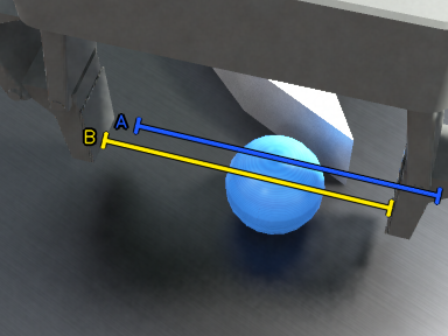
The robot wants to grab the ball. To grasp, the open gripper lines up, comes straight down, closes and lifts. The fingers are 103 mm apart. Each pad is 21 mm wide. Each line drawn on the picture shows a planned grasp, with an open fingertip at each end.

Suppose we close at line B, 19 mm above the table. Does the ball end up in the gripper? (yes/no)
yes
